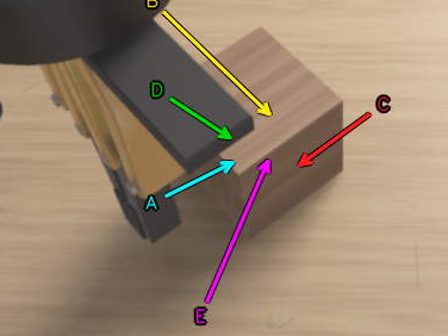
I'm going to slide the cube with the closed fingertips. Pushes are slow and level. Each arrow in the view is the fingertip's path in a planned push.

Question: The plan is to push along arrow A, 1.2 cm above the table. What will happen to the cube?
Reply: It slides along with almost no turn.
